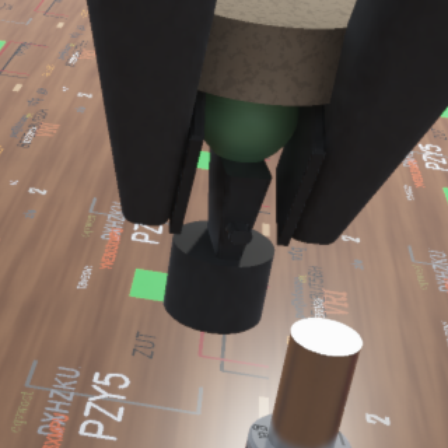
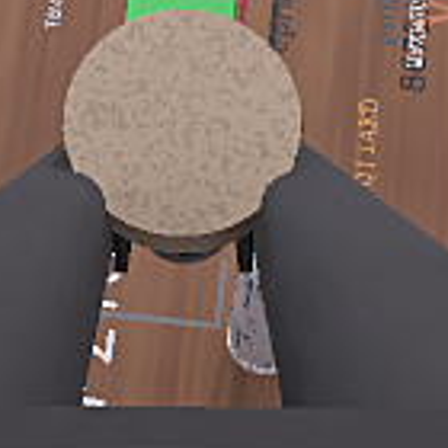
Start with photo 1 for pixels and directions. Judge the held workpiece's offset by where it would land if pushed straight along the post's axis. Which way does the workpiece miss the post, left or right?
left

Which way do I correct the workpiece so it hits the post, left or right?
right

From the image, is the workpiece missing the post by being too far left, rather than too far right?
Yes
